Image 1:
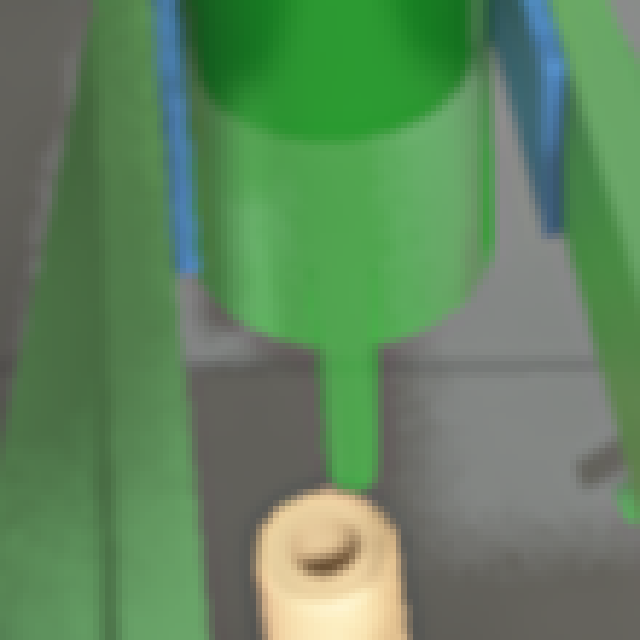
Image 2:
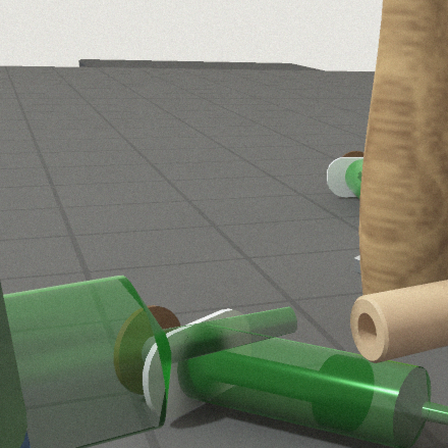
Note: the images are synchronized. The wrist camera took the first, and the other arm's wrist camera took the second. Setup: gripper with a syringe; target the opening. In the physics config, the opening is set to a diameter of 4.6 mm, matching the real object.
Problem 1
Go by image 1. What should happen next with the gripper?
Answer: Tilt the syringe's tail end 3 degrees left and 3 degrees towards the camera, pivoting on its tip. Move the syringe 2.3 mm left and 2.6 mm away from the camera. Then push it straight in.
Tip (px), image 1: [352, 469]
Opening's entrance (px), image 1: [324, 546]
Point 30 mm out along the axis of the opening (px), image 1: [280, 199]
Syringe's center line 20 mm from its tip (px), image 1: [340, 217]
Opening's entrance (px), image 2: [366, 330]
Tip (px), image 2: [291, 319]
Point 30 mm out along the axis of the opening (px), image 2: [136, 379]
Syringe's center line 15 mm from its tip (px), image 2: [172, 345]
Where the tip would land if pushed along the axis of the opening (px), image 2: [357, 306]
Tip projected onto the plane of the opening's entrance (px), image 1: [364, 575]
